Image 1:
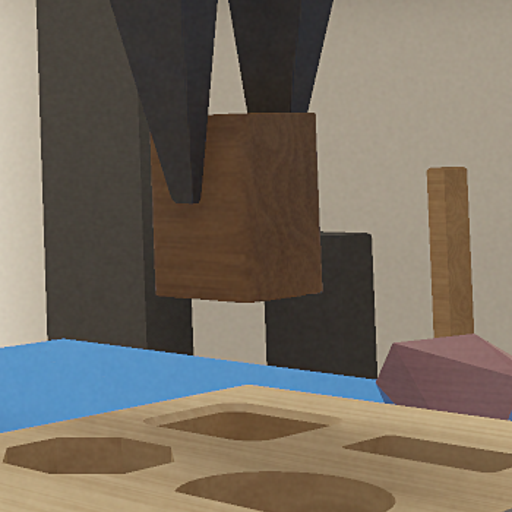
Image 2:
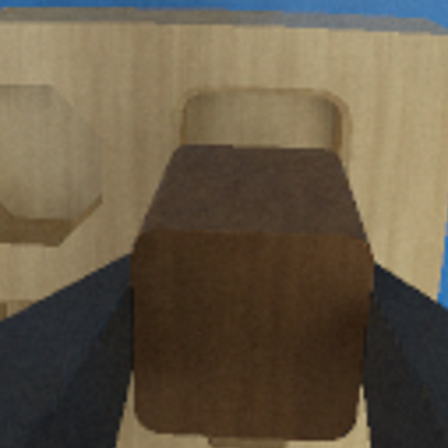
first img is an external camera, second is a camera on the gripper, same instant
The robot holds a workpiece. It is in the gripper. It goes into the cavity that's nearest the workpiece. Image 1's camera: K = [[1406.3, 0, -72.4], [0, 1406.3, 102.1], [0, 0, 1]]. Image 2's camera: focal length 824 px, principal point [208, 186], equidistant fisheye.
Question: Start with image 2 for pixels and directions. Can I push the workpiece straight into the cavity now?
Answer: Yes. It's lined up and straight, so guide it straight in.
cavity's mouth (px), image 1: [242, 420]
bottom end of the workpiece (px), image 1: [238, 293]
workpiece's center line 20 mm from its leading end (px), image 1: [235, 216]
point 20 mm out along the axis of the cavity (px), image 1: [239, 342]
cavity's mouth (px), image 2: [259, 175]
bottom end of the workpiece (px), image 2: [253, 228]
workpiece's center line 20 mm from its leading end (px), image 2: [252, 269]
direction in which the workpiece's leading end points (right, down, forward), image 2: [0.07, -0.29, 0.95]
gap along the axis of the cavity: 32.8 mm
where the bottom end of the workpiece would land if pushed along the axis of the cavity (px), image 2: [255, 179]
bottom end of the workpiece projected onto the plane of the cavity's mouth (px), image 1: [243, 421]
